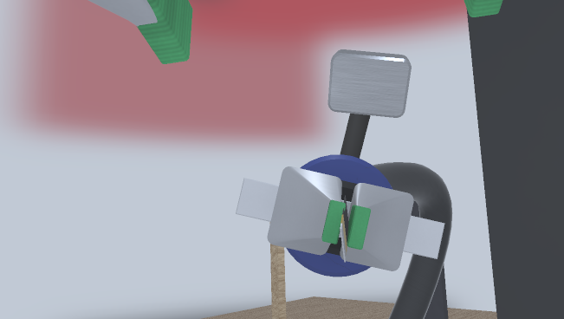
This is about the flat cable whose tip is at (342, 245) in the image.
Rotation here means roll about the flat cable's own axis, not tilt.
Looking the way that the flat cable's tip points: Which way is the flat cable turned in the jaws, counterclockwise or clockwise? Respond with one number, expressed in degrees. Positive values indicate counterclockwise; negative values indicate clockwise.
-19
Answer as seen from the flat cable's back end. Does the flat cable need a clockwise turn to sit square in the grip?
no
